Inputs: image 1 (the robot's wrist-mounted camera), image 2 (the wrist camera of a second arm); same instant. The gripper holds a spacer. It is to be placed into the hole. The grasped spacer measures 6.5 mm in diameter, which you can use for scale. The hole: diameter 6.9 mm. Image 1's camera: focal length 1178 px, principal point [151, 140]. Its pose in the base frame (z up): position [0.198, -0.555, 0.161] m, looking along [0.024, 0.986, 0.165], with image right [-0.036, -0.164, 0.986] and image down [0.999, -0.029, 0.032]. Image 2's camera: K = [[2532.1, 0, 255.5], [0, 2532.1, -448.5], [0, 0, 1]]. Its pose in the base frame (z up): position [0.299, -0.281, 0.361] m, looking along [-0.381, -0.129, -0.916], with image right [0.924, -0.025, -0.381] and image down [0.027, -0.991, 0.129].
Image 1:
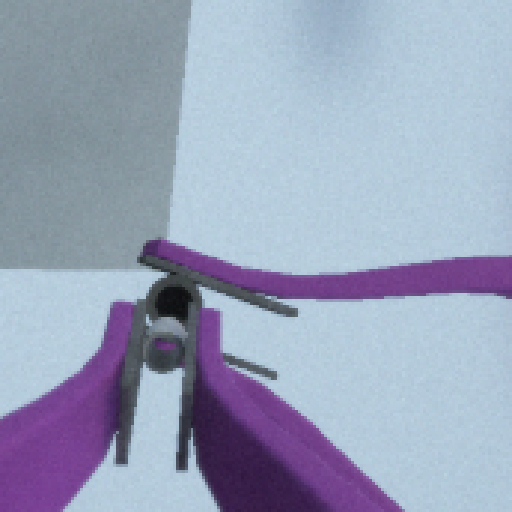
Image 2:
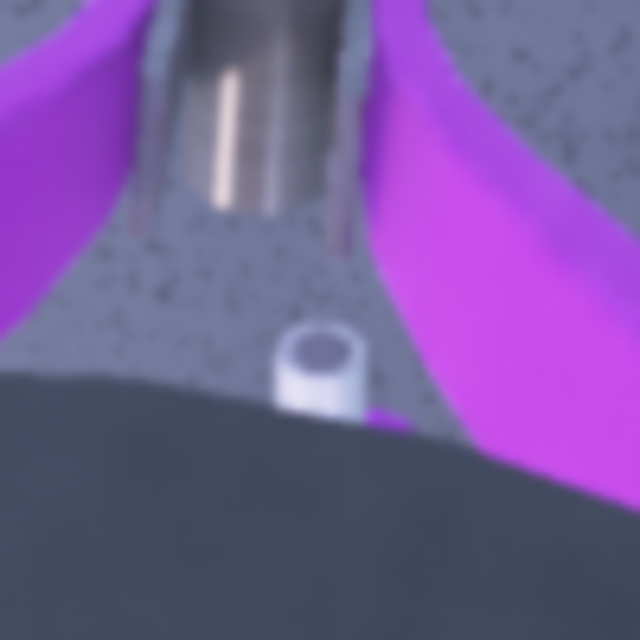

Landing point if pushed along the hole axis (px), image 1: [164, 334]
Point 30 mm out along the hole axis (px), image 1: [178, 305]
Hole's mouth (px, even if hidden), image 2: [257, 170]
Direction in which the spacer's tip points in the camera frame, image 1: [0.04, 0.06, 1.00]
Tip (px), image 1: [166, 336]
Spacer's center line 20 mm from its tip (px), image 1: [162, 351]
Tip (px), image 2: [320, 350]
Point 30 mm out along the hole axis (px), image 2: [234, 512]
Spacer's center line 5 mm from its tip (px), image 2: [321, 407]
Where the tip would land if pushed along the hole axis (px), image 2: [334, 179]
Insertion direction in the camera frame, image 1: [0.00, 0.13, 0.99]
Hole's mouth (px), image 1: [174, 304]
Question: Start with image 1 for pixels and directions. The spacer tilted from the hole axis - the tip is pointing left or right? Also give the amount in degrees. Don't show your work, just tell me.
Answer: Right, 2°
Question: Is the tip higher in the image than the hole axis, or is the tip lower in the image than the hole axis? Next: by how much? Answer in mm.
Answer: Lower, 5.2 mm
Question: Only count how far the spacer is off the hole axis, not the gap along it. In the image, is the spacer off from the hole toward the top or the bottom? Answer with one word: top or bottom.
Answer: bottom
